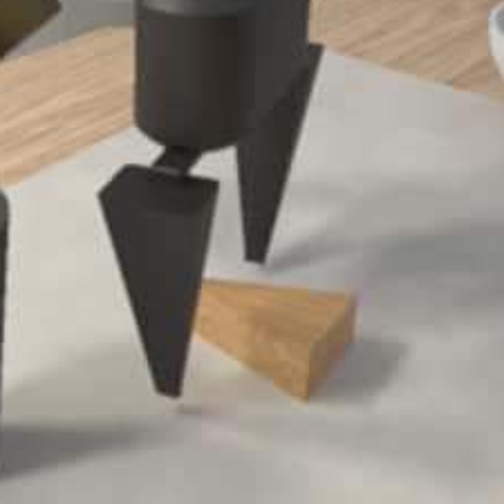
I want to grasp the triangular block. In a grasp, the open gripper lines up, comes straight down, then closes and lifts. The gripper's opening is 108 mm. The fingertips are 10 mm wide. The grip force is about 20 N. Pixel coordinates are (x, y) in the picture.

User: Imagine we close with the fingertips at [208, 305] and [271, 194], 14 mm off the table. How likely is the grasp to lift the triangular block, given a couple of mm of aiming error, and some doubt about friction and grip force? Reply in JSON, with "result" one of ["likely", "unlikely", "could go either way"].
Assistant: {"result": "unlikely"}
